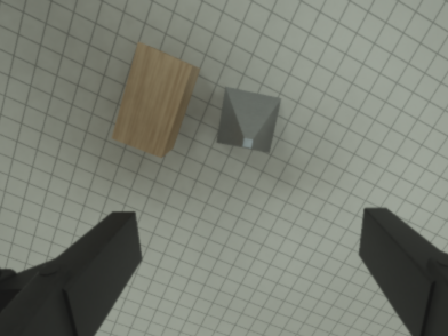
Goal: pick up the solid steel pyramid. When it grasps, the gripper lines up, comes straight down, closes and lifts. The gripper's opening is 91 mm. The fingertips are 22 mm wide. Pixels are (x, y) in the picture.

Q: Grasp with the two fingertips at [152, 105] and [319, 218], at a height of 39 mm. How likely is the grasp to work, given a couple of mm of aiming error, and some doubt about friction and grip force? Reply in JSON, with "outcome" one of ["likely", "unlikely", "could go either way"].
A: {"outcome": "could go either way"}
